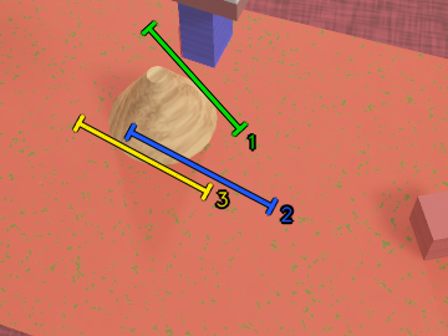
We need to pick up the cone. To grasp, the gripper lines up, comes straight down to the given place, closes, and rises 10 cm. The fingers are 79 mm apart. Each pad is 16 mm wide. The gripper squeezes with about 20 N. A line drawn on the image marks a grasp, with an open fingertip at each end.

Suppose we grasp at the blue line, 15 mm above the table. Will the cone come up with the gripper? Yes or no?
No
